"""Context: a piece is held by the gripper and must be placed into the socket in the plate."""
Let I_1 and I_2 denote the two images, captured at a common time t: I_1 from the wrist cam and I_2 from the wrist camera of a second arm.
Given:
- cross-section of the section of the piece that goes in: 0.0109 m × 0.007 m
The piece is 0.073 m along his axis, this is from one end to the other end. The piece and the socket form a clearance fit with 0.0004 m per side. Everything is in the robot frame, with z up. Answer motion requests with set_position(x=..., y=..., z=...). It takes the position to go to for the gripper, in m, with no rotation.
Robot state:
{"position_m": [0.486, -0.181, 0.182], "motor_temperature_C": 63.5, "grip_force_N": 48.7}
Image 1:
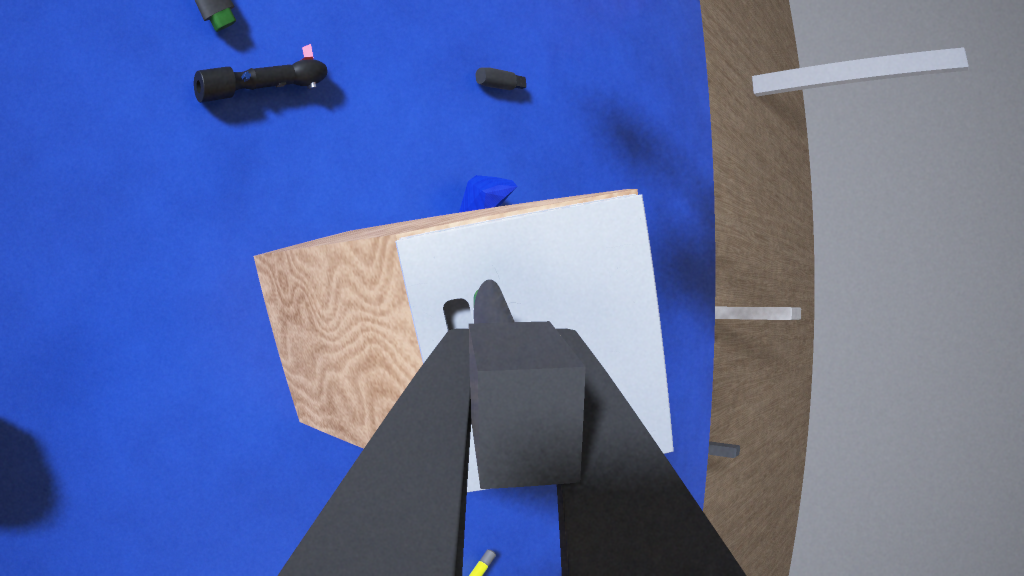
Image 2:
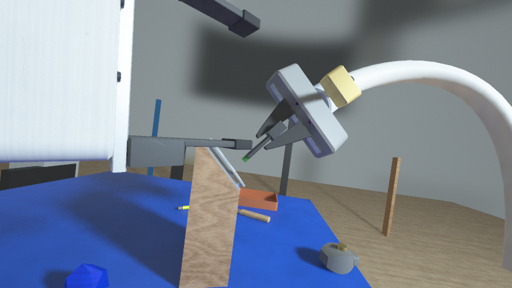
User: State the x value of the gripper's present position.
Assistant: 0.486 m

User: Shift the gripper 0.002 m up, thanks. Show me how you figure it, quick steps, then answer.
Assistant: Now at [0.486, -0.181, 0.182]
Move by [0.000, 0.000, 0.002]
x: 0.486 + 0.000 = 0.486
y: -0.181 + 0.000 = -0.181
z: 0.182 + 0.002 = 0.184
Final answer: set_position(x=0.486, y=-0.181, z=0.184)
